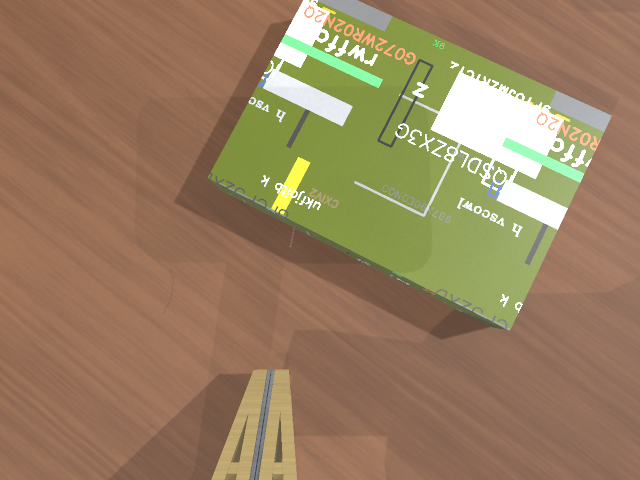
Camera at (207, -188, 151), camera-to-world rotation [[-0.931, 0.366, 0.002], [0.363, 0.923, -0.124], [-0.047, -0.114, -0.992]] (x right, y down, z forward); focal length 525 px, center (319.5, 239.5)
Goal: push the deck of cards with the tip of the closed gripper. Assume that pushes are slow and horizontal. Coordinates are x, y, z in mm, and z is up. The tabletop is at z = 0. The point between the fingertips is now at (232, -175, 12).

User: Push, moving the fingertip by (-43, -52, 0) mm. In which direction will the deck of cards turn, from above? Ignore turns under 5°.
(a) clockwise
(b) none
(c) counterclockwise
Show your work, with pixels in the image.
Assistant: The push goes from (272, 383) to (353, 141).
In the image, it goes mostly up.
The center of mass is at (403, 156).
The push's line passes left of the center of mass.
Pushing up, left of the center of mass, turns it clockwise.
Answer: a
